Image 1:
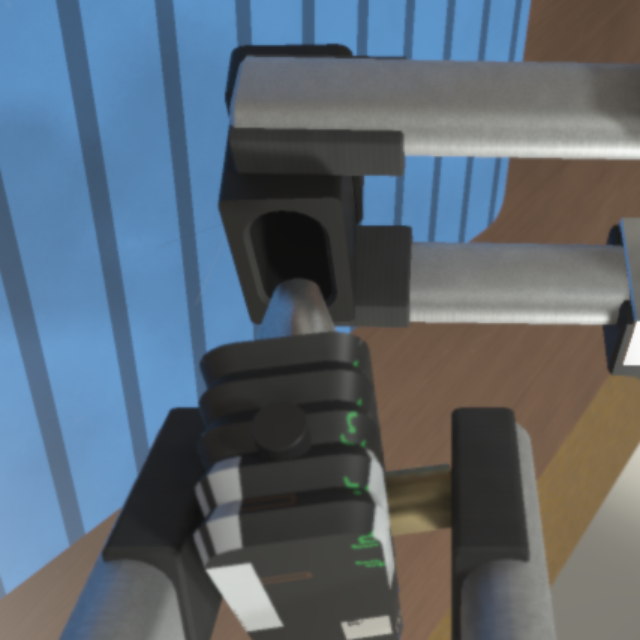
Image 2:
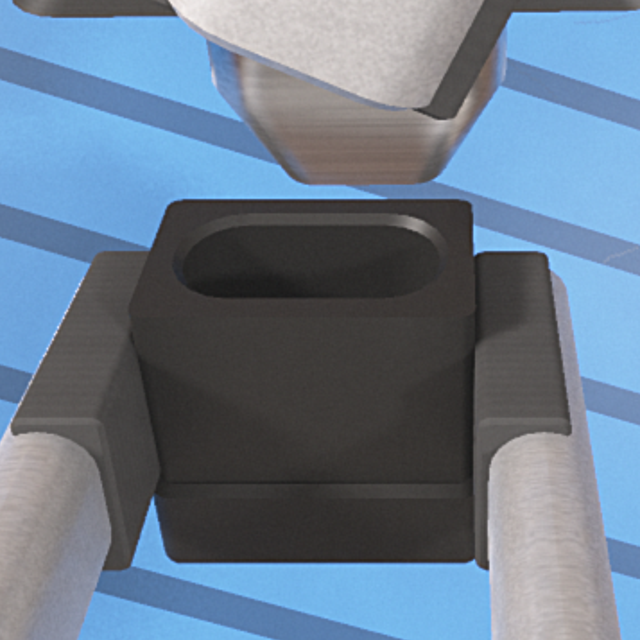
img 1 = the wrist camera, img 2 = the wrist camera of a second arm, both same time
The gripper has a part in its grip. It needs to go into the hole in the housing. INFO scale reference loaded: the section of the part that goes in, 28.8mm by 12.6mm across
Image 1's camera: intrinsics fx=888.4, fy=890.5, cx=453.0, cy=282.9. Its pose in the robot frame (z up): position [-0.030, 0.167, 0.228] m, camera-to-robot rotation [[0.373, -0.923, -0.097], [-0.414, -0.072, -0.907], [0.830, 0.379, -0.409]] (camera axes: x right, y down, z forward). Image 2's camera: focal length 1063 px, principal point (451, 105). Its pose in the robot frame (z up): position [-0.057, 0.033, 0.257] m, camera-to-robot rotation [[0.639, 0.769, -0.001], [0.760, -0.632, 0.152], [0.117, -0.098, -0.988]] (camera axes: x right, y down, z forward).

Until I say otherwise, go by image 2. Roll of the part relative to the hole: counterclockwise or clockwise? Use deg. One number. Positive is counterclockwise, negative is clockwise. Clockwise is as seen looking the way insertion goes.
1

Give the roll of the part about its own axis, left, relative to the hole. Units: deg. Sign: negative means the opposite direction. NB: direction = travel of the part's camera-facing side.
-1

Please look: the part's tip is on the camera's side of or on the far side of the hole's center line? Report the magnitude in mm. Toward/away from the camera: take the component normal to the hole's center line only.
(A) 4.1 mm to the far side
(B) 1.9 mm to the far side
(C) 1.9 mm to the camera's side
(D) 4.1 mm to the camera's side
D

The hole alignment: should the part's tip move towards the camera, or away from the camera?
Away

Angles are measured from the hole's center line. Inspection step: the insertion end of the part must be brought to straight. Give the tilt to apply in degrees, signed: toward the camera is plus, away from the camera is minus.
5°
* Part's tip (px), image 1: (301, 308)
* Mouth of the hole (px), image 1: (292, 266)
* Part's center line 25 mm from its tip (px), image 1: (307, 440)
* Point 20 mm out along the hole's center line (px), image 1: (286, 357)
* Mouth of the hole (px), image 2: (311, 253)
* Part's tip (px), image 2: (366, 161)
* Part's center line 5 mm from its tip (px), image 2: (363, 123)
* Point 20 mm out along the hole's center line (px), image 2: (298, 104)
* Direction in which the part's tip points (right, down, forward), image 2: [0.00, 0.81, 0.59]
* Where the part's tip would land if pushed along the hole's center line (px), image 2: (371, 271)
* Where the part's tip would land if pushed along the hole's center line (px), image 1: (305, 241)

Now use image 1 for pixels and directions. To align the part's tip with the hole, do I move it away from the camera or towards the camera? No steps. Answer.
Away

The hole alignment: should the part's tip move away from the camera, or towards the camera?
Away
